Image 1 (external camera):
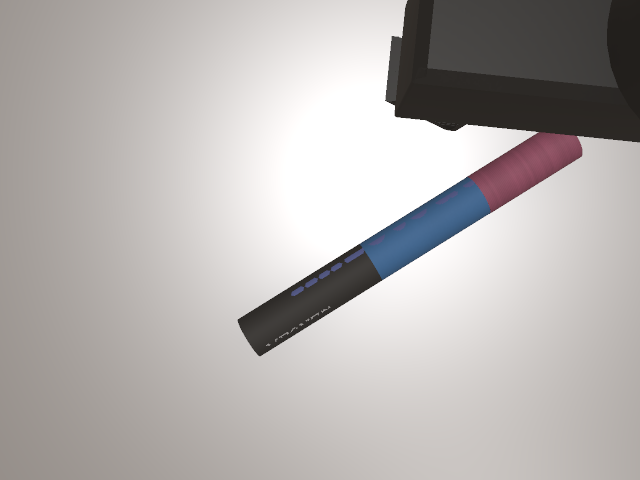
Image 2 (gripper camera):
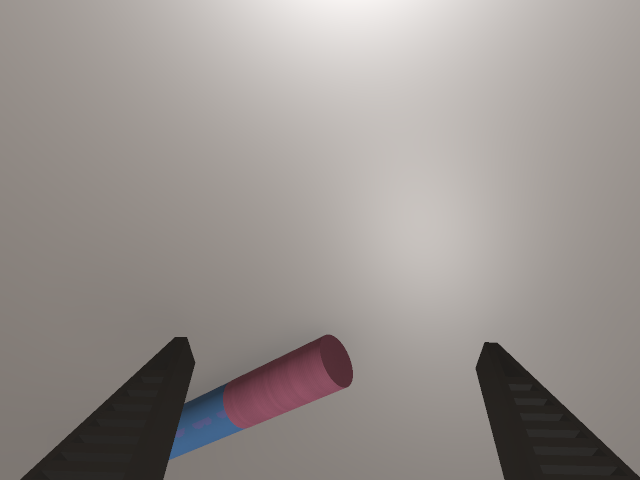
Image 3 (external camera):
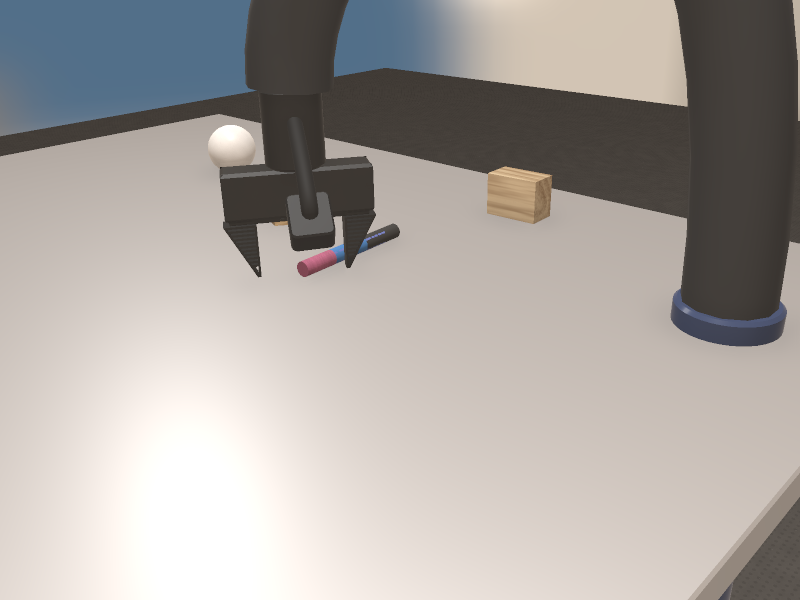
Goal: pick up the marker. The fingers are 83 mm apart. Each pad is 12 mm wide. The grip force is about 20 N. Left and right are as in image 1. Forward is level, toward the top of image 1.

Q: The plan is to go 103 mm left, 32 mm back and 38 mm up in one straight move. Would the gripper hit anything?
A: No
